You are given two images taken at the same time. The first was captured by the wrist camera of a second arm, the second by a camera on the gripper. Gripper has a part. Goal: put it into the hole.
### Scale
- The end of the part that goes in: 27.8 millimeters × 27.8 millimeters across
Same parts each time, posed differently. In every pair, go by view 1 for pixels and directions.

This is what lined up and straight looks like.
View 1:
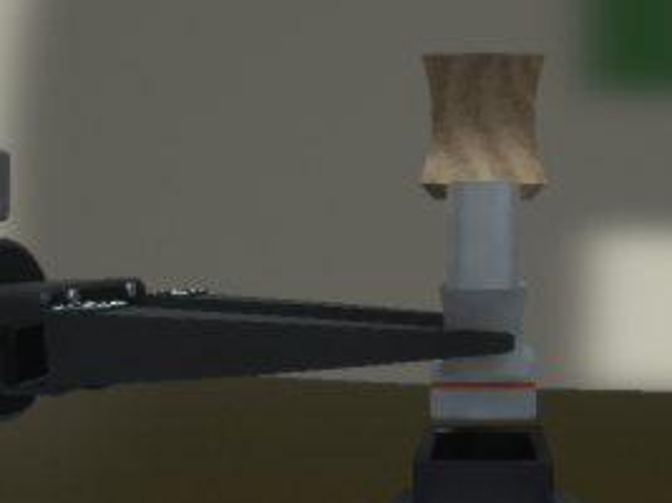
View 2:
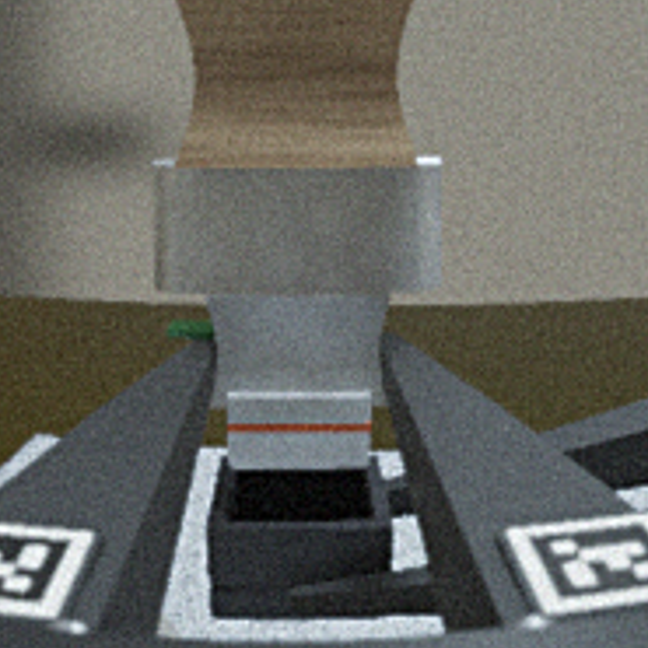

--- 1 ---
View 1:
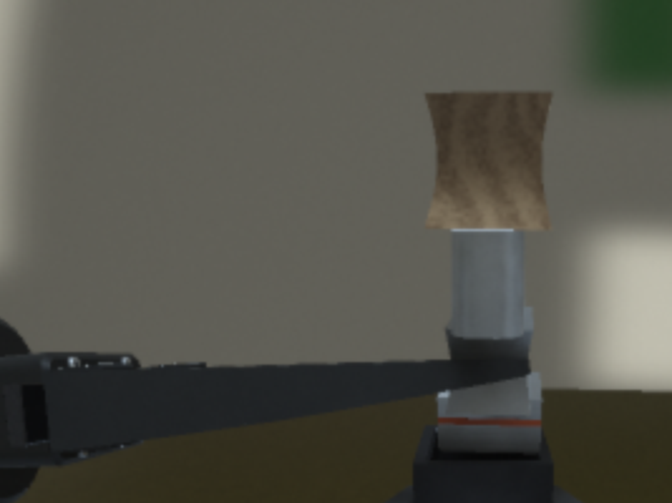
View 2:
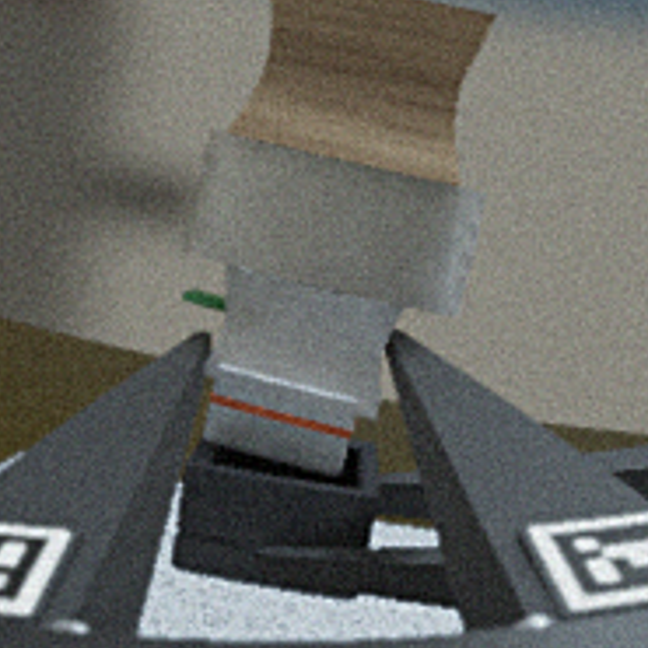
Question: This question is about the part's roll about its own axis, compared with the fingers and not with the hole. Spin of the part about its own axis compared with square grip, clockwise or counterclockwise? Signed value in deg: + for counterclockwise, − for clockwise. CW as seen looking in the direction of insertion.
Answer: -8
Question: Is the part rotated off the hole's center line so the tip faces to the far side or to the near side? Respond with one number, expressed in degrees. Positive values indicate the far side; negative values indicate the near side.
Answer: 4
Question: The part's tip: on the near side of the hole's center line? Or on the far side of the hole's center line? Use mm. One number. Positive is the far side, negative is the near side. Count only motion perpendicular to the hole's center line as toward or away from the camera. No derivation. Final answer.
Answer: 2.3
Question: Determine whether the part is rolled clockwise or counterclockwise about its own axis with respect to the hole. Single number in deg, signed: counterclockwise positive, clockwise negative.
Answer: -4

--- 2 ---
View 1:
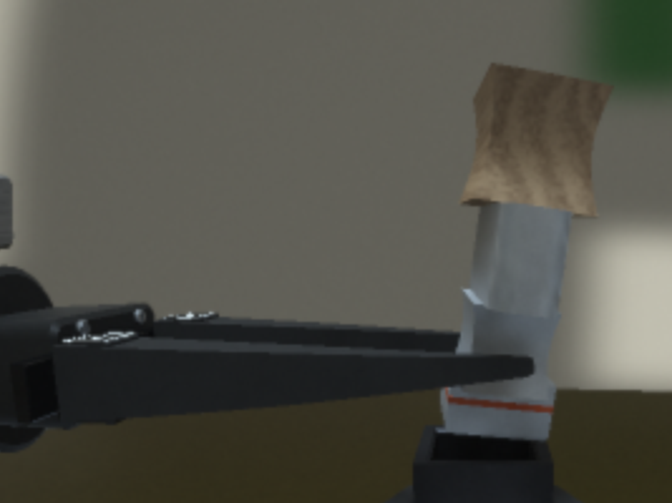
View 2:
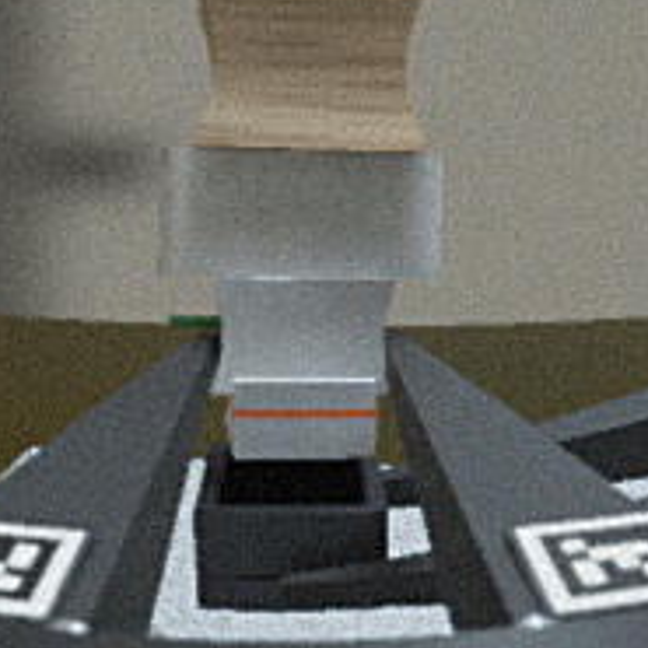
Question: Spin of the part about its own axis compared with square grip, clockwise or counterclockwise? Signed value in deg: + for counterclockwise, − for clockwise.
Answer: 7
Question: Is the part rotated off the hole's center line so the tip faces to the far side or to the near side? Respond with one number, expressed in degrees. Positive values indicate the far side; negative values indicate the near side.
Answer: 2
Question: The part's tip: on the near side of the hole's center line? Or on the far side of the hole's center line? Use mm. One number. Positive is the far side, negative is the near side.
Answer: -1.0
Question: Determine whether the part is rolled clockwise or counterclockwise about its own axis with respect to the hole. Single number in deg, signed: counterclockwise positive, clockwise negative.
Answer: 7

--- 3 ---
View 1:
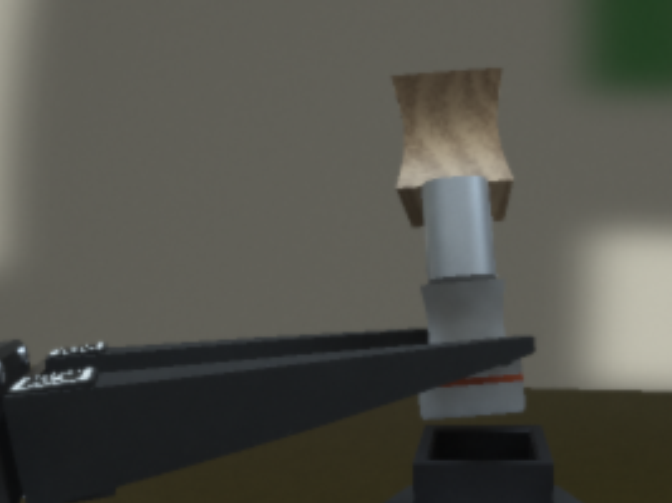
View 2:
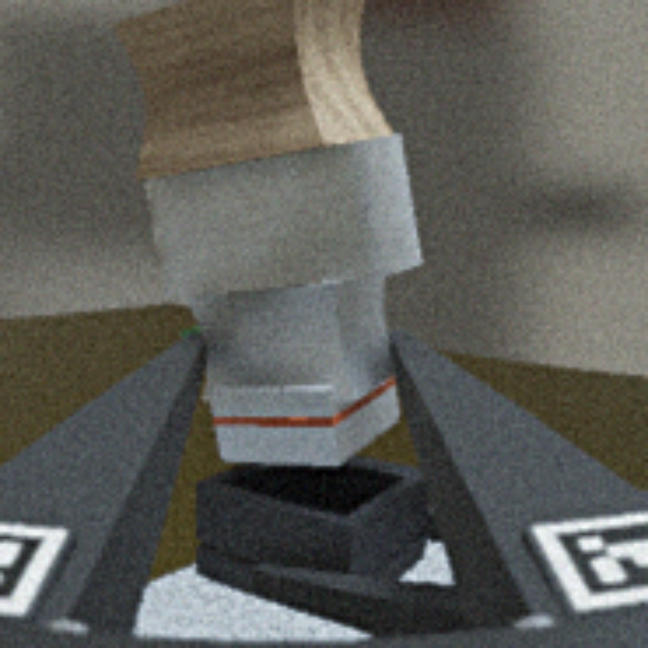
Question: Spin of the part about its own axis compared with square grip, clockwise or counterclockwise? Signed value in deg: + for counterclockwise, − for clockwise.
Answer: -31
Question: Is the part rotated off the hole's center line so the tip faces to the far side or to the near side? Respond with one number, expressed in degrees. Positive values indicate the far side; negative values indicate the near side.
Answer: -11
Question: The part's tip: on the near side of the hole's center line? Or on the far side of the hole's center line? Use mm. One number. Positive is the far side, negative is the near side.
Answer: -0.1
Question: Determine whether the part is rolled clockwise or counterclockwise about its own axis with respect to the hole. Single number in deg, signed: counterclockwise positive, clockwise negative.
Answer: 2

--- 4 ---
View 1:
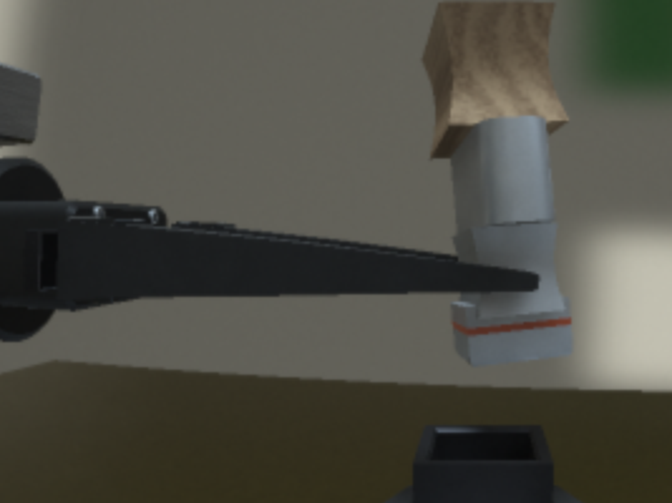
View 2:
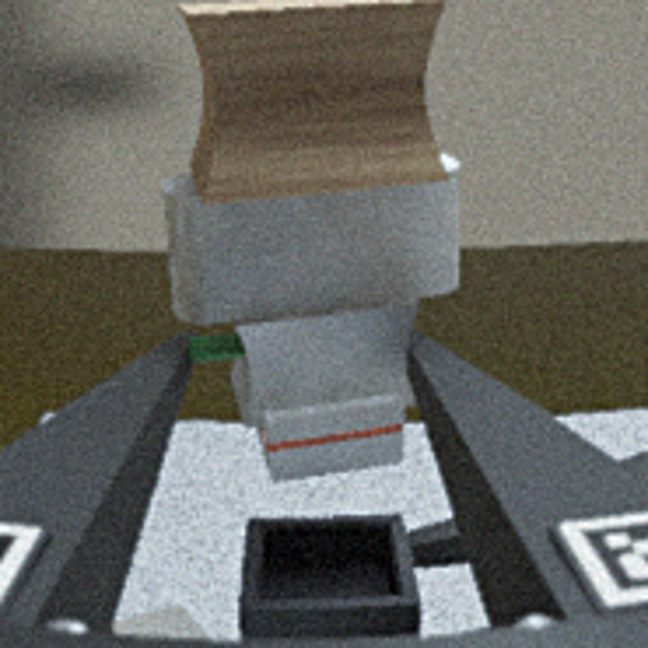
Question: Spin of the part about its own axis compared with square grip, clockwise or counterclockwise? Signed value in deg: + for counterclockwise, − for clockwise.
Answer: 11
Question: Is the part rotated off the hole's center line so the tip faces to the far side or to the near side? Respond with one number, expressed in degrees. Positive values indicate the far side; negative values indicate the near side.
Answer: -1
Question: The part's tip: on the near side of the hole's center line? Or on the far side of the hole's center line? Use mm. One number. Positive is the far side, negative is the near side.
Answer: 0.3
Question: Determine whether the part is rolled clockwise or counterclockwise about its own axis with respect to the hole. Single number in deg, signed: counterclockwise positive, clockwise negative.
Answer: 11

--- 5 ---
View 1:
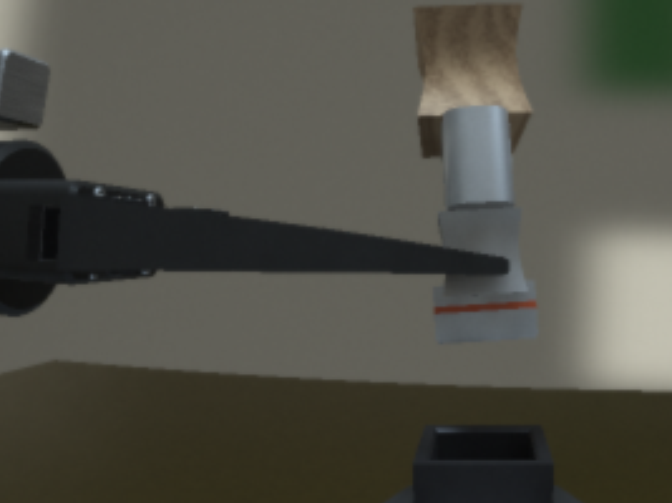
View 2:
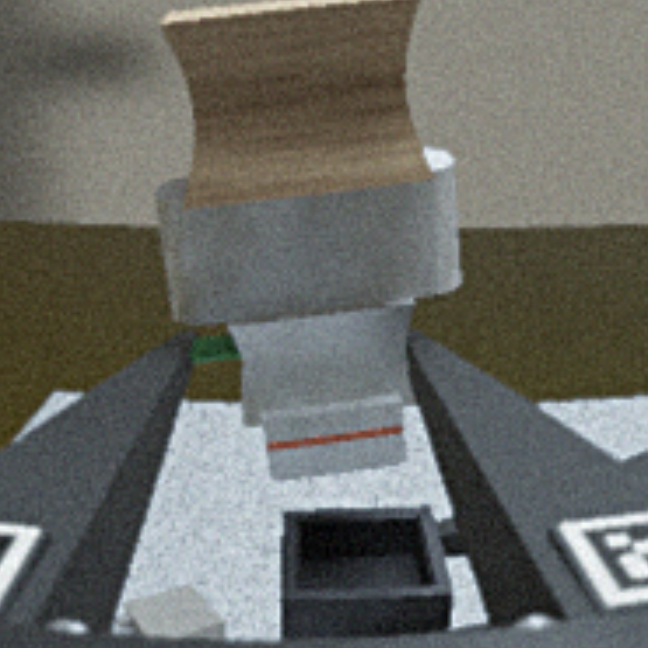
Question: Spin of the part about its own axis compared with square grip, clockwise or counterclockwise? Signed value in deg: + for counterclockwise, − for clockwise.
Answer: 4
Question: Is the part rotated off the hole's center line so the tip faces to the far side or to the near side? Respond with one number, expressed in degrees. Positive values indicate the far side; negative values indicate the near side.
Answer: -5
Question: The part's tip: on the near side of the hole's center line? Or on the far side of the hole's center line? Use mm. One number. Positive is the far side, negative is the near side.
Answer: 7.1
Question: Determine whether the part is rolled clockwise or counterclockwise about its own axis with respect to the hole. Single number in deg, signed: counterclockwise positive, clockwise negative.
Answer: 4
